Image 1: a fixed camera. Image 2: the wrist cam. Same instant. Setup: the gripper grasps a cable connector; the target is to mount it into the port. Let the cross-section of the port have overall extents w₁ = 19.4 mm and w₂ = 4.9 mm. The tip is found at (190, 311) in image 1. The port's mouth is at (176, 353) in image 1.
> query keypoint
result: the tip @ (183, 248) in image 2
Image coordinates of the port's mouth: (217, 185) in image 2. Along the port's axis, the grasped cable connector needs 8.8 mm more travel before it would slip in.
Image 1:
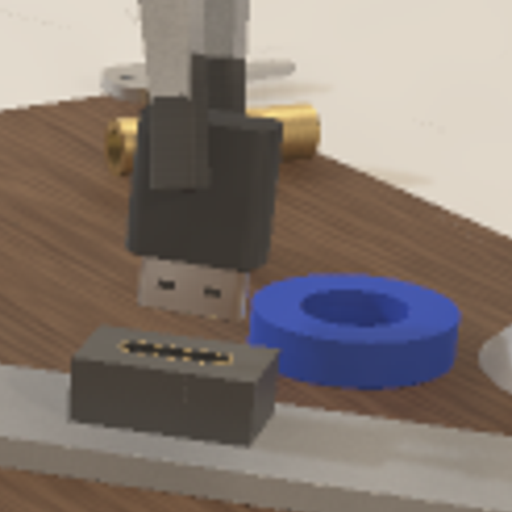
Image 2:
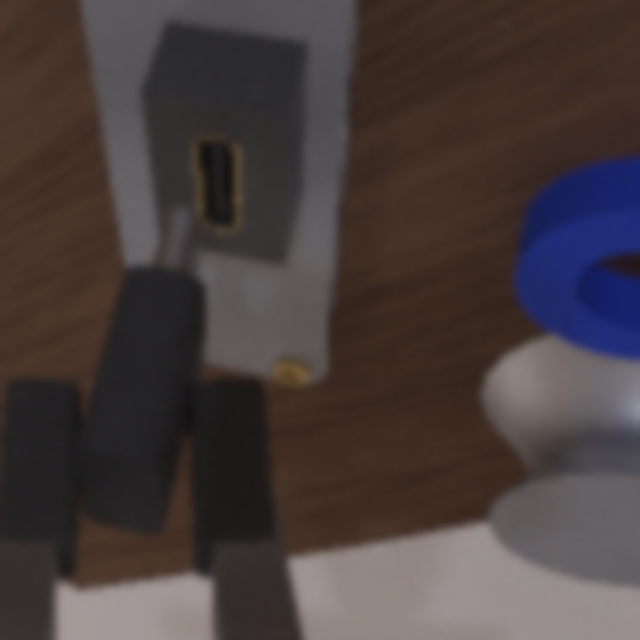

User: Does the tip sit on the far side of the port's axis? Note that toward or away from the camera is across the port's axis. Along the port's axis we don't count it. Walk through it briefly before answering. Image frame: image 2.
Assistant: Image 2: tip at (183, 248), port at (217, 185)
Image 1: tip at (190, 311), port at (176, 353)
Let g be the gap along the axis, d the offset away from image 2's camera, and s the offset to the right in image 2
s ≈ -1.9 mm
In image 2 it looks 8.9 mm out along the axis: 0.82 g + 0.57 d = 8.9
In image 1 it looks 1.8 mm across the axis (right is positive): 0.91 d + 0.43 s = 1.8
Solving: g = 8.9 mm, d = 2.9 mm
Answer: yes
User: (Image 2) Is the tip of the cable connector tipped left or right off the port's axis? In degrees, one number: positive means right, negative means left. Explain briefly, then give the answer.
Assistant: Tip at (183, 248)
30 mm back along its center line: (127, 466)
If it were straight, that would be at (117, 463)
The difference has a component of 10.5 px right
At about 8.68 px/mm, that's 10.5 / 8.68 = 1.2 mm
Its tail end leans asin(1.2 / 30) = 2° that way, so its tip points left
Answer: -2
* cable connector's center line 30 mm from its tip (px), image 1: (208, 139)
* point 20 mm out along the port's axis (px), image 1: (185, 242)
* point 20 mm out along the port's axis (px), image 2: (178, 318)
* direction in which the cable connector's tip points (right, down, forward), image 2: [0.23, -0.83, 0.50]
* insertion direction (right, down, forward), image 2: [0.27, -0.82, 0.51]
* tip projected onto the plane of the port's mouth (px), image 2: (200, 193)
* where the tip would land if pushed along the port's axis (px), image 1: (186, 359)
